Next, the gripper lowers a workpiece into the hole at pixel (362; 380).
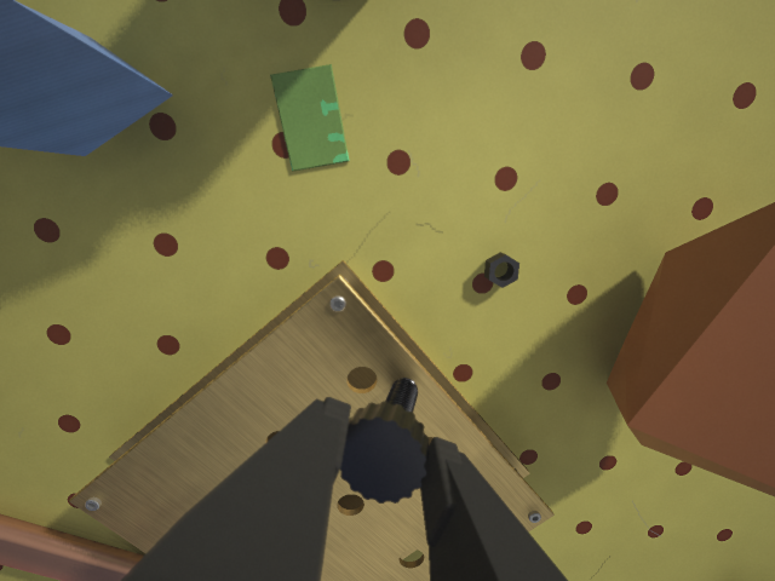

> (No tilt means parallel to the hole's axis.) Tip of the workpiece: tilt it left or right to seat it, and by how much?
Left by 15°
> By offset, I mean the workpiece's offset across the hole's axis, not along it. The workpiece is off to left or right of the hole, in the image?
Right
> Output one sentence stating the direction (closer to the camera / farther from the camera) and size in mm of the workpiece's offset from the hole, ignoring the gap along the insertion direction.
The workpiece is 4 mm farther from the camera.
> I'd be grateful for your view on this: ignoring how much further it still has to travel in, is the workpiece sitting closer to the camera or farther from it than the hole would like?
farther
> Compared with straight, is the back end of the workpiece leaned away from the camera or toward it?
Toward the camera
